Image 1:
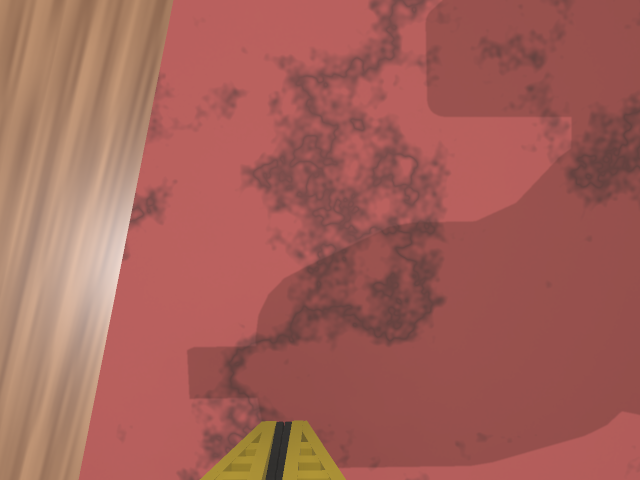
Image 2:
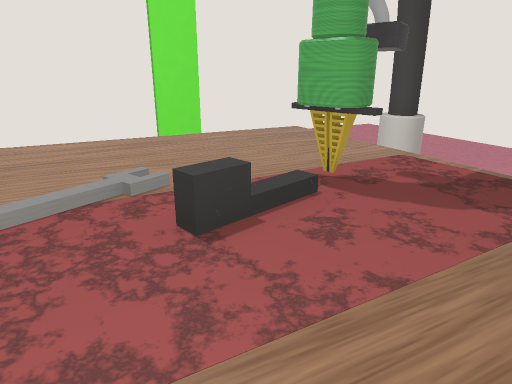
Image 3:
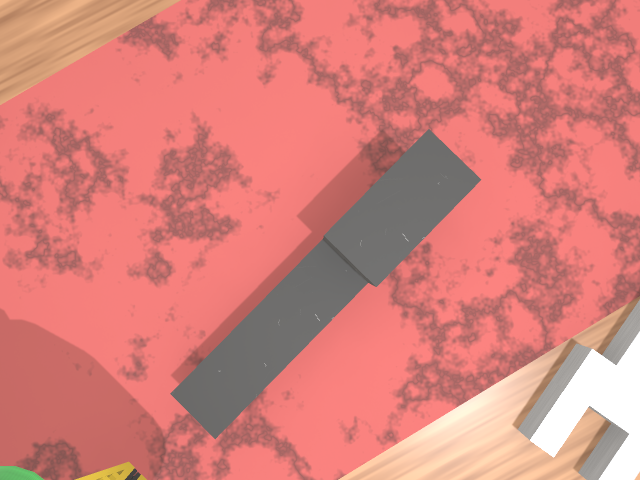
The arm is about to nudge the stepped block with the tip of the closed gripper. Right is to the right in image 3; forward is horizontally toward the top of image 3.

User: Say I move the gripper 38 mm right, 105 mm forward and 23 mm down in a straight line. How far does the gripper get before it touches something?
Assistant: About 37 mm
